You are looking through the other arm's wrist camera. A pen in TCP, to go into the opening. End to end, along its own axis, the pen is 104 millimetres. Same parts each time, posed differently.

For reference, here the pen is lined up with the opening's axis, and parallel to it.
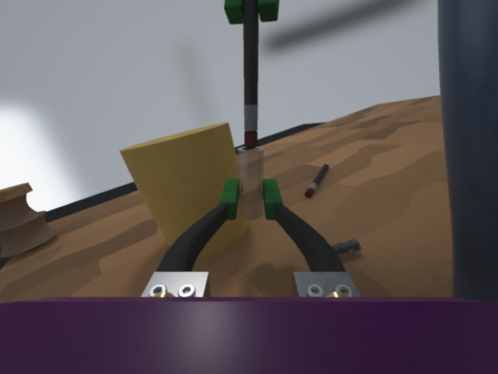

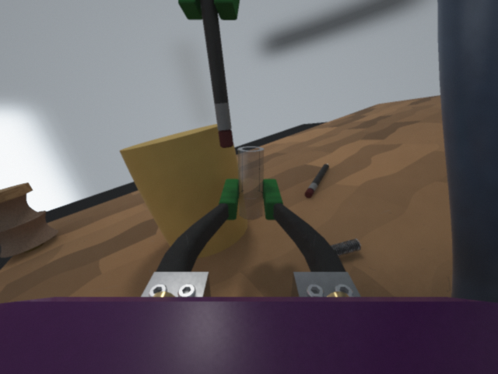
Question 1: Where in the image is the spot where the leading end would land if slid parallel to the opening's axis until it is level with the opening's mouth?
[227, 150]

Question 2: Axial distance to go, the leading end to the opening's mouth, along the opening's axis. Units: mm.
2.0 mm

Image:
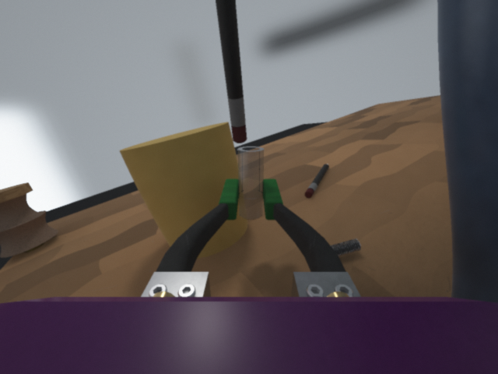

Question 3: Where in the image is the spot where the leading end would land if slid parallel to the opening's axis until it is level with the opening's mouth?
[240, 151]

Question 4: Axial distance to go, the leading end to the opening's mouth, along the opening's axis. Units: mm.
6.2 mm

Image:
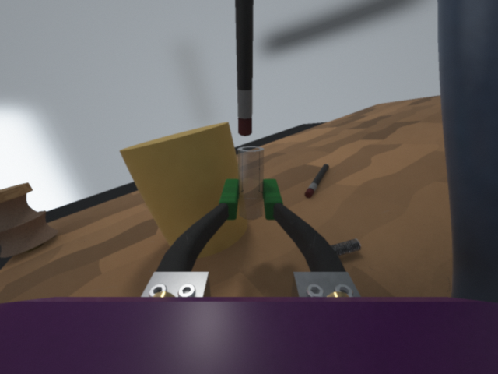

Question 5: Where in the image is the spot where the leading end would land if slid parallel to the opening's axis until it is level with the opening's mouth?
[245, 150]

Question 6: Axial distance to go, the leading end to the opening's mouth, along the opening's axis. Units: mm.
9.6 mm

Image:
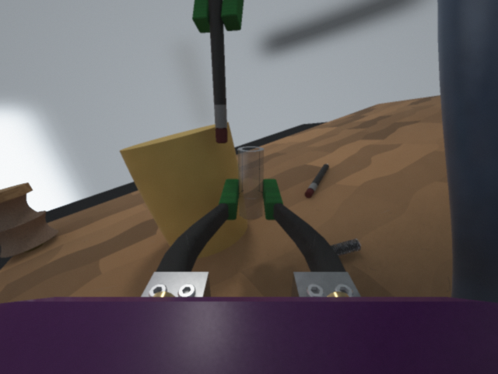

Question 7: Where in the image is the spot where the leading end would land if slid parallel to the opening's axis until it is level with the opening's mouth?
[222, 144]

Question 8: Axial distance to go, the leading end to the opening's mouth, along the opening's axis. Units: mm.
1.3 mm

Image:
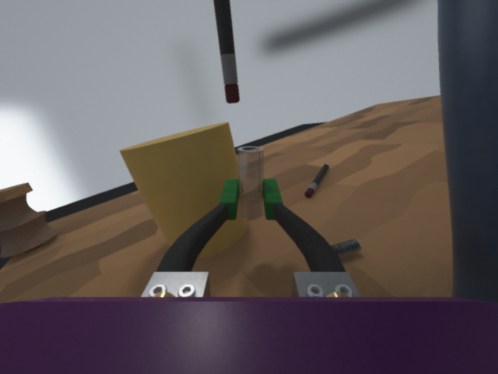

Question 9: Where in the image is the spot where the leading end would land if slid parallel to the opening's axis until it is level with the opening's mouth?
[234, 148]

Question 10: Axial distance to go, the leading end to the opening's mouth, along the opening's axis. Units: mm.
27.2 mm

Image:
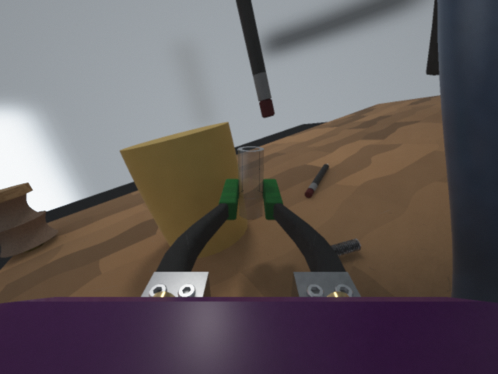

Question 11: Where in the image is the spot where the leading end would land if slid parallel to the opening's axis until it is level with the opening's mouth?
[268, 147]

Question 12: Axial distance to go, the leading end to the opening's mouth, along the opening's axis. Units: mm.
18.9 mm
